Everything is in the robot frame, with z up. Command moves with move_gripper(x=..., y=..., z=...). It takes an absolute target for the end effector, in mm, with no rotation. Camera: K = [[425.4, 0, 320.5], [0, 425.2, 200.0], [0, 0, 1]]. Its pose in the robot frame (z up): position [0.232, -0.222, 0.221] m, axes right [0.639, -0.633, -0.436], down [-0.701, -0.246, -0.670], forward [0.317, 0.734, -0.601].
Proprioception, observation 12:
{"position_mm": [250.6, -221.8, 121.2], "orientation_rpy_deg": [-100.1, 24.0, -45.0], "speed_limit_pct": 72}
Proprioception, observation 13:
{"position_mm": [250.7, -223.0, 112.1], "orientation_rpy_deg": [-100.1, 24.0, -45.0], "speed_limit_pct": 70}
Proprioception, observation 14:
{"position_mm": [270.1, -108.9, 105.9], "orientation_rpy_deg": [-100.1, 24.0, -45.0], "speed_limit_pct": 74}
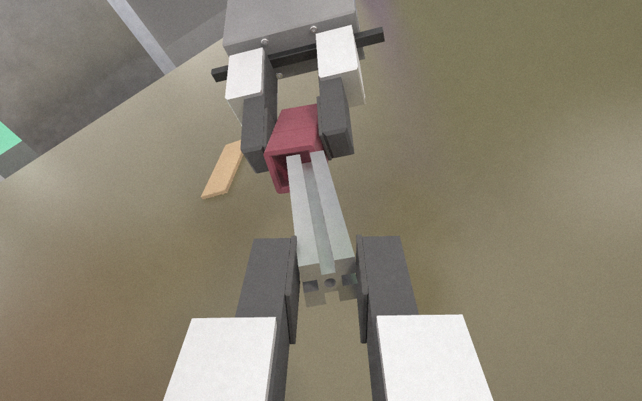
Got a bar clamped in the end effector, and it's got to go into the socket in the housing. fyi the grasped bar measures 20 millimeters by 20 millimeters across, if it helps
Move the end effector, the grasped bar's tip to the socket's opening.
move_gripper(x=267.9, y=-98.4, z=104.7)
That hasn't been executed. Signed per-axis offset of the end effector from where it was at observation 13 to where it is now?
[19.4, 114.1, -6.2]
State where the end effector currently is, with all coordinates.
[270.1, -108.9, 105.9]
